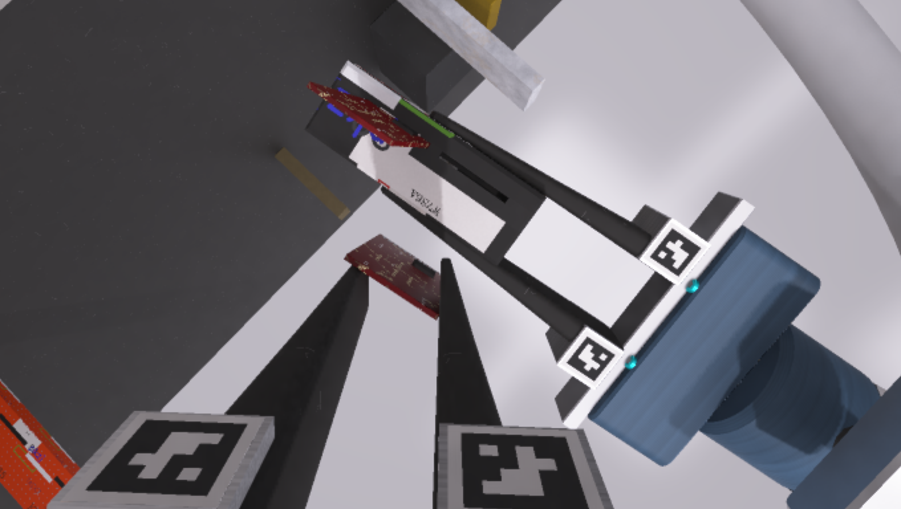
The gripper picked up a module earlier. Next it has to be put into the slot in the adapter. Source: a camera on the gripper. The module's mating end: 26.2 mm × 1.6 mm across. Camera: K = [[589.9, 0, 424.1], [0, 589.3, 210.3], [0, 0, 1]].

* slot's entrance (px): (473, 177)
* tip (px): (411, 257)
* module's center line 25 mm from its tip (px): (404, 267)
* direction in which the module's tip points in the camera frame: [0.06, -0.04, 1.00]
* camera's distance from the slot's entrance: 19.5 cm
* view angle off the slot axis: 6°

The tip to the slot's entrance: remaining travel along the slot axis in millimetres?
Hard to tell from nearly end-on: about 0 to 18 mm. A look from the side would settle it.
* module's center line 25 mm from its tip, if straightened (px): (395, 272)
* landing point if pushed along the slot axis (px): (413, 255)

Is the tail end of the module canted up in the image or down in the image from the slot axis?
up

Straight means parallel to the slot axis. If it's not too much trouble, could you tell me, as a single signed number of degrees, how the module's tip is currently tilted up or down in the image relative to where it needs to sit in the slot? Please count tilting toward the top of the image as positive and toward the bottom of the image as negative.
-3°

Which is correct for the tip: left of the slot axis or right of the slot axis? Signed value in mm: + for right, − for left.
-20.1

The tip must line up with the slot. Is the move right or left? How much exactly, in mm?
right, 20.1 mm

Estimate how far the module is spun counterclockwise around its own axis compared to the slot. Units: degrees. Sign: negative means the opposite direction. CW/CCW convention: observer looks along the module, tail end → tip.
2

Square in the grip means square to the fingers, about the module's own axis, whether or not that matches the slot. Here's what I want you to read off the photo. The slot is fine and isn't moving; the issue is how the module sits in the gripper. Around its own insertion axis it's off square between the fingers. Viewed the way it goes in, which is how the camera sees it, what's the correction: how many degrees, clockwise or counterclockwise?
32 degrees counterclockwise

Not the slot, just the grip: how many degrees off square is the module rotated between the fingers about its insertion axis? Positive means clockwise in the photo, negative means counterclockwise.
32°

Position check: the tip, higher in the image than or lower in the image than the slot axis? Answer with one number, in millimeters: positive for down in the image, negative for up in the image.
26.6

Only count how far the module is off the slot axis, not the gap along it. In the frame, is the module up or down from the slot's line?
It's down from the line in the frame.
